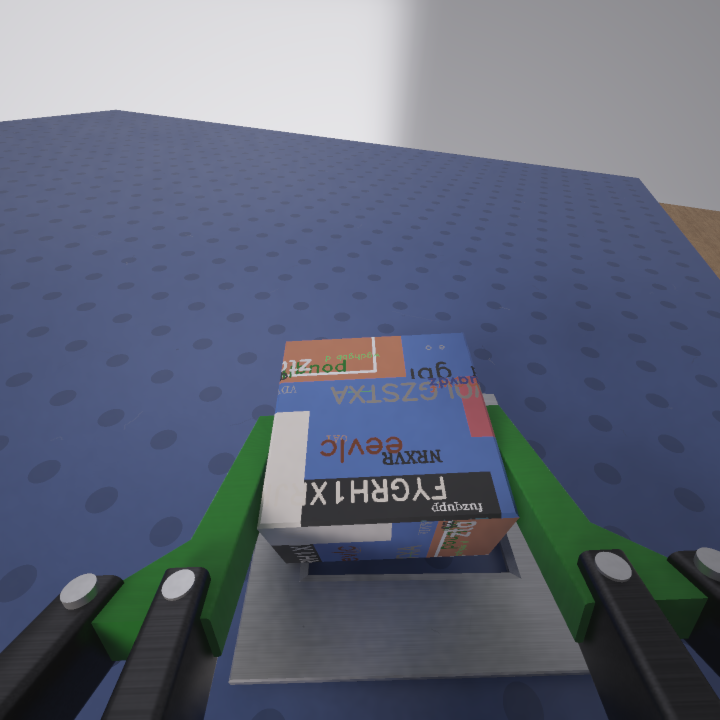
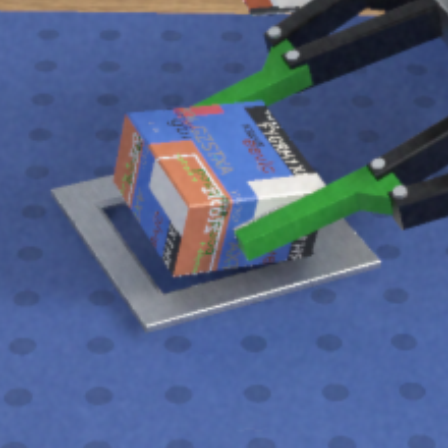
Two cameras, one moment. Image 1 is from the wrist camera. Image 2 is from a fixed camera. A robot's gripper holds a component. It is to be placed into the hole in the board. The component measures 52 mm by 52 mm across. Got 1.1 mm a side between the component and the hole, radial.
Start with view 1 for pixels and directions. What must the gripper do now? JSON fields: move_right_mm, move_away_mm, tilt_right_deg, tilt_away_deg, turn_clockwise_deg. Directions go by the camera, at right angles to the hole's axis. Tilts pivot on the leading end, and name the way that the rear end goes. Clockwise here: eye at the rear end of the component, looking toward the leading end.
{"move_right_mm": 6.7, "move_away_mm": 1.4, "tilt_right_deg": 3, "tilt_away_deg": 10, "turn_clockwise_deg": 0}
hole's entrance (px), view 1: (400, 479)
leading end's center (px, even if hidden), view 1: (380, 465)
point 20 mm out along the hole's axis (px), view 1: (408, 440)
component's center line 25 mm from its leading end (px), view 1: (380, 421)
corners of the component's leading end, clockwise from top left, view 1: (304, 400), (448, 393), (484, 552), (289, 560)
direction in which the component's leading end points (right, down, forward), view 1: [0.04, 0.66, 0.75]
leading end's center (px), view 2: (211, 220)
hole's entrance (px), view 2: (203, 227)
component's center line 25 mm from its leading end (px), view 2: (224, 162)
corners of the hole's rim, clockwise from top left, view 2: (101, 204), (239, 170), (307, 251), (163, 290)
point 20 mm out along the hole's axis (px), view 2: (203, 180)
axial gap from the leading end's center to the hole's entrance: 8 mm
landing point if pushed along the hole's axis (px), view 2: (211, 238)
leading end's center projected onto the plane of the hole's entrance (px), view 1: (378, 479)
